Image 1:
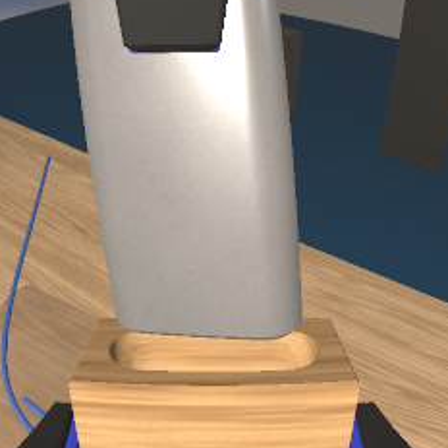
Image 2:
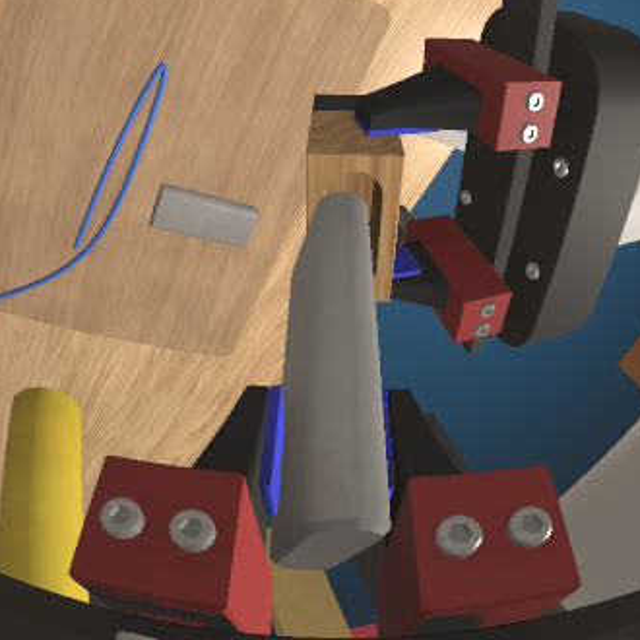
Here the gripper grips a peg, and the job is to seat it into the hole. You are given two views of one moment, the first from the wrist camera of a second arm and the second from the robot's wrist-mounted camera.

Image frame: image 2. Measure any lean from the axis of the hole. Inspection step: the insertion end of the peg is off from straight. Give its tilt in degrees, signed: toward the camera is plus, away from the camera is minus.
6.1°

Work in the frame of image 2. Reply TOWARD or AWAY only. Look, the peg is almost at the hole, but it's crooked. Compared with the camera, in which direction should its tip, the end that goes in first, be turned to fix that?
AWAY

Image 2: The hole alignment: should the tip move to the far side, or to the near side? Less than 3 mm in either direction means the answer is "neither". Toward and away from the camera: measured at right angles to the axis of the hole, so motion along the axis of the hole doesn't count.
neither

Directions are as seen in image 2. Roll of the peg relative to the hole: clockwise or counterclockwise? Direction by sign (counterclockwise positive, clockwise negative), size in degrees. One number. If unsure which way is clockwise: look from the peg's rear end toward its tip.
-16.2

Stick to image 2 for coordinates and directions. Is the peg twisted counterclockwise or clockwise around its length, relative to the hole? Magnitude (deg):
Clockwise, 16.2 deg

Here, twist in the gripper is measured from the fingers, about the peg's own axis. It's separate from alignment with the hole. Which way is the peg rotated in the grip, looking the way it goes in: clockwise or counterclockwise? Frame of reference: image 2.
clockwise

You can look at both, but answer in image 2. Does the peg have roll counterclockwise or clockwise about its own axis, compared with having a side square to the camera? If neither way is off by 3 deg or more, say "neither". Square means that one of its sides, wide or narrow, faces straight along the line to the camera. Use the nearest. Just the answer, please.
Clockwise

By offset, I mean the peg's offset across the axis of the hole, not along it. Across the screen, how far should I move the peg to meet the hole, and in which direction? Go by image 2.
6.0 mm to the right

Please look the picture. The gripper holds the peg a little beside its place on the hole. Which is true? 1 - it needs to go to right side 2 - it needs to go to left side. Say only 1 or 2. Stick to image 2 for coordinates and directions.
1
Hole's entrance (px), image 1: (214, 349)
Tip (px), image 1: (207, 323)
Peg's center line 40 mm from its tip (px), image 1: (179, 93)
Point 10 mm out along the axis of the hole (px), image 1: (214, 295)
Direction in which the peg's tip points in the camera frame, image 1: [0.11, 0.97, 0.21]
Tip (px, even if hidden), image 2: (327, 243)
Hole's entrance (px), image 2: (351, 235)
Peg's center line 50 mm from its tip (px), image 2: (324, 428)
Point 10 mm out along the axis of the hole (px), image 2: (352, 259)
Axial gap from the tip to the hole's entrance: 1.8 mm
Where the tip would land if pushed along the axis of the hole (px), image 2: (327, 239)
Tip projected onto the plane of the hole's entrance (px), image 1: (207, 332)

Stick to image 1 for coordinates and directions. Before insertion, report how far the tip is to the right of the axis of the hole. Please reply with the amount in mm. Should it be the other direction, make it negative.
-1.2
